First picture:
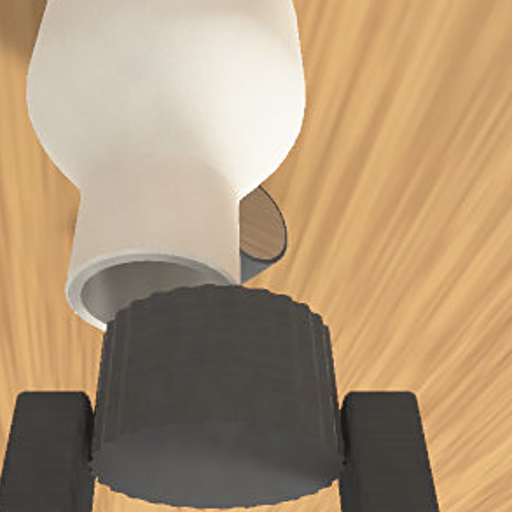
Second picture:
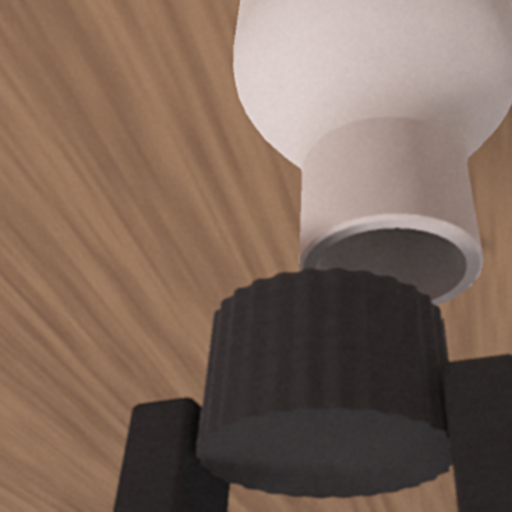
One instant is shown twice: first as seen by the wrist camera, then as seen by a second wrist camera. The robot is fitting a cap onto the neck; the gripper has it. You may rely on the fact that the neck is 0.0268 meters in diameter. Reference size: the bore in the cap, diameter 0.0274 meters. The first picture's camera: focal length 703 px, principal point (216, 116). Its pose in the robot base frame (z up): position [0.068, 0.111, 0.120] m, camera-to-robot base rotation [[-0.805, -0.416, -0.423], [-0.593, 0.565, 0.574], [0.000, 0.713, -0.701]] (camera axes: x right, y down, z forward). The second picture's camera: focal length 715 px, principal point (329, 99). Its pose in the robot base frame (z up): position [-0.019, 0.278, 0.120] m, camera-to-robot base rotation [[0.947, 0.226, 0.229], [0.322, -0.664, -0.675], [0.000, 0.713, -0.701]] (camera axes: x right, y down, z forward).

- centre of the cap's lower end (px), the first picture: (217, 343)
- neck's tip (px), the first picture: (153, 300)
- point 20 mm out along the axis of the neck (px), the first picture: (143, 434)
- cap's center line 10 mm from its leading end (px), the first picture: (217, 413)
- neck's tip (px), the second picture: (391, 270)
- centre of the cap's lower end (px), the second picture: (328, 329)
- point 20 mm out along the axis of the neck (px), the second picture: (400, 410)
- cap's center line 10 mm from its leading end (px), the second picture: (328, 399)
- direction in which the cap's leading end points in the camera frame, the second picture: [0.00, -0.71, 0.70]
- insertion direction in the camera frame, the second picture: [0.00, -0.71, 0.70]
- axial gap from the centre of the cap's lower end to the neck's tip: 7.3 mm
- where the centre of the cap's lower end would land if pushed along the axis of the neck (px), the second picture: (328, 283)
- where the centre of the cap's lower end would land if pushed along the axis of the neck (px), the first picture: (217, 298)
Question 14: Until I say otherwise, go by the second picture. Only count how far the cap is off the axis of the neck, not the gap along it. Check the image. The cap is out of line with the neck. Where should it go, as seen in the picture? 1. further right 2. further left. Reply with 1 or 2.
1
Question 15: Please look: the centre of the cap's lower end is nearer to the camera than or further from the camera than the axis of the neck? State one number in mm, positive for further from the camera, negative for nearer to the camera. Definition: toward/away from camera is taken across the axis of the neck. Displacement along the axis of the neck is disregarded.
3.0
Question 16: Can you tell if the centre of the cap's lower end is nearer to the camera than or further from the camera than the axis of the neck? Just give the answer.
further
